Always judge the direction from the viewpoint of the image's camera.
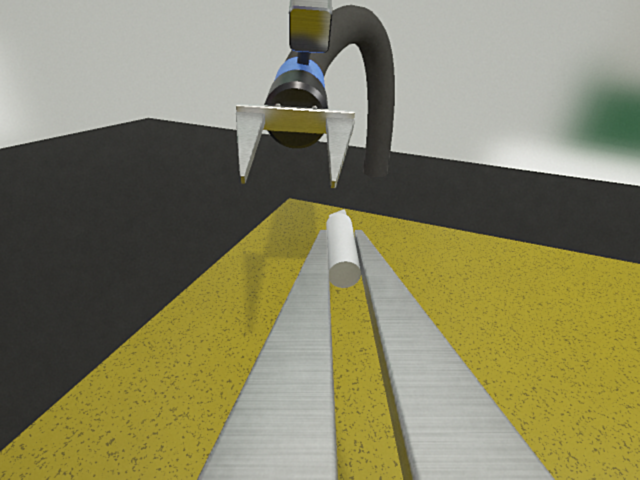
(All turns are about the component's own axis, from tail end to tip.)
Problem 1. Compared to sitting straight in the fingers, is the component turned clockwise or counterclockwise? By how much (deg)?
Counterclockwise, 22.6 degrees
